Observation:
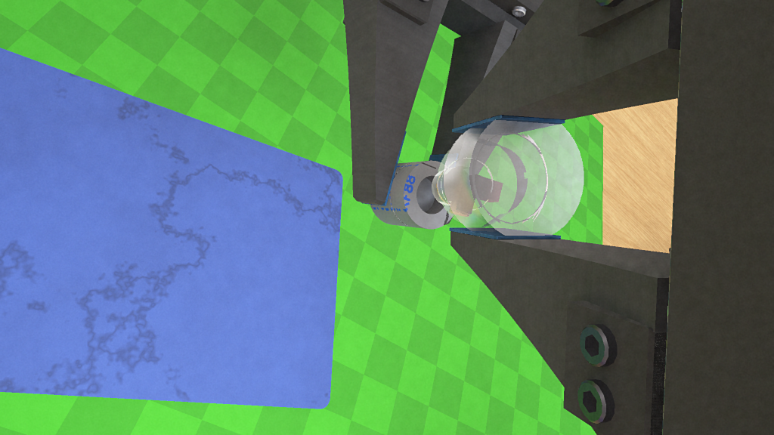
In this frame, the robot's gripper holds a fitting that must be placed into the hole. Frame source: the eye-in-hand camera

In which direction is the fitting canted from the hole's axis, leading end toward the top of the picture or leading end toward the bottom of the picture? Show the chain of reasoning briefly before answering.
Leading end at [447, 187]
30 mm back along its center line: [493, 180]
If it were straight, that would be at [516, 186]
The difference has a component of 6.0 px toward the top of the picture
At about 3.74 px/mm, that's 6.0 / 3.74 = 1.6 mm
Its rear end leans asin(1.6 / 30) = 3° that way, so its leading end points toward the bottom of the picture
Final answer: down
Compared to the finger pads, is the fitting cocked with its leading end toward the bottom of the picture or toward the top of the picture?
down
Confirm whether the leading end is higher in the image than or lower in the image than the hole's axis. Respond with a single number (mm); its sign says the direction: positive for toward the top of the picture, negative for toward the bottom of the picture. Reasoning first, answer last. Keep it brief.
Leading end at [447, 187], hole at [432, 195]
Gap along the axis ≈ 8.4 mm
Pushed straight in, it lands at [432, 187]
Its miss has a component of 7.6 px toward the top of the picture
Scale that way ≈ 2.96 px/mm
Offset = 7.6 / 2.96 = 2.6 mm
Final answer: 2.6
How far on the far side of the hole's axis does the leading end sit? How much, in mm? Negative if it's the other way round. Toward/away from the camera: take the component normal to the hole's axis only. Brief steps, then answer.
Leading end at [447, 187], hole at [432, 195]
Gap along the axis ≈ 8.4 mm
Pushed straight in, it lands at [432, 187]
Its miss has a component of 0.2 px to the near side
Scale that way ≈ 2.4 px/mm
Offset = 0.2 / 2.4 = 0.1 mm
Final answer: -0.1
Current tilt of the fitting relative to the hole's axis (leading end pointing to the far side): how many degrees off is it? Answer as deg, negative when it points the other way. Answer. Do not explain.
14
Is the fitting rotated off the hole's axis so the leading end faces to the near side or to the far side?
far side
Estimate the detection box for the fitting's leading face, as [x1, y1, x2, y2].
[431, 170, 463, 204]
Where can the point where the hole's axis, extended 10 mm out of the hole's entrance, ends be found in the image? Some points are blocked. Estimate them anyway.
[450, 195]
